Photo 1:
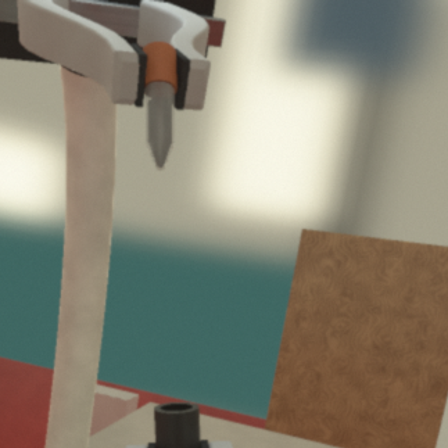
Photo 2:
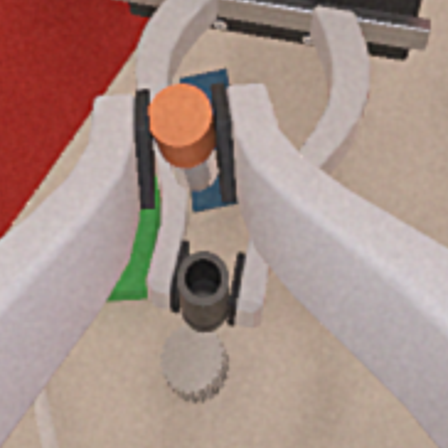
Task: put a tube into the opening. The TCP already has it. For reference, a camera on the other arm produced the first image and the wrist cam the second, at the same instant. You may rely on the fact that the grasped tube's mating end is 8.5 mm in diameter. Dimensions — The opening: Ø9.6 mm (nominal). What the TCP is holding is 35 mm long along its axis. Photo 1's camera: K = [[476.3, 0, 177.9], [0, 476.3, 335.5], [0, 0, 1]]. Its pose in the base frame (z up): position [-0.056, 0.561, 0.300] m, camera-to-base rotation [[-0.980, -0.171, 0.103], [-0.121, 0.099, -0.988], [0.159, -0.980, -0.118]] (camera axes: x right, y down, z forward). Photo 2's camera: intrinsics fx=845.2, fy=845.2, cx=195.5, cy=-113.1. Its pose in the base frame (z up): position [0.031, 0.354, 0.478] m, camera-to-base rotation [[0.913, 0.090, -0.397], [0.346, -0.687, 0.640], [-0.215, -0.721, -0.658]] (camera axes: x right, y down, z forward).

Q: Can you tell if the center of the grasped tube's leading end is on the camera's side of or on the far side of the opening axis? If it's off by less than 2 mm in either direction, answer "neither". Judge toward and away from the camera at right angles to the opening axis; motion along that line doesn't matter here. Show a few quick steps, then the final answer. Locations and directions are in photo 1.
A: Photo 1: tip at (160, 169), opening at (176, 407)
Photo 2: tip at (198, 179), opening at (203, 277)
Let g be the gap along the axis, d the offset away from photo 1's camera, and s the offset to the right in photo 1
s ≈ -1.6 mm
In photo 1 it looks 69.2 mm out along the axis: 0.97 g + 0.24 d = 69.2
In photo 2 it looks 17.2 mm out along the axis: 0.32 g - 0.92 d + 0.24 s = 17.2
Solving: g = 70.0 mm, d = 5.2 mm
=> far side
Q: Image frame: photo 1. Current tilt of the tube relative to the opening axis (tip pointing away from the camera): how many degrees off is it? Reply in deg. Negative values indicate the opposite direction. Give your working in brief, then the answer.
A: If it were straight, the tube would be seen about 104° from end-on
It's seen about 113° from end-on
Its back end leans 113 - 104 = 9° away from the camera, so its tip points towards the camera
=> -9
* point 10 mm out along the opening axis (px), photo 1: (174, 373)
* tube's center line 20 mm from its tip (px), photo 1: (159, 102)
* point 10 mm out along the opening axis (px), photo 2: (202, 263)
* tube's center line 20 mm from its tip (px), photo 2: (188, 145)
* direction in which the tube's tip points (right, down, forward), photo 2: [0.09, 0.57, 0.81]
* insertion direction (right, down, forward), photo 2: [0.02, 0.69, 0.73]
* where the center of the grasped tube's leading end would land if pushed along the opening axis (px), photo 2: (204, 300)
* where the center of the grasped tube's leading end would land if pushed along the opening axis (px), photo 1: (171, 403)
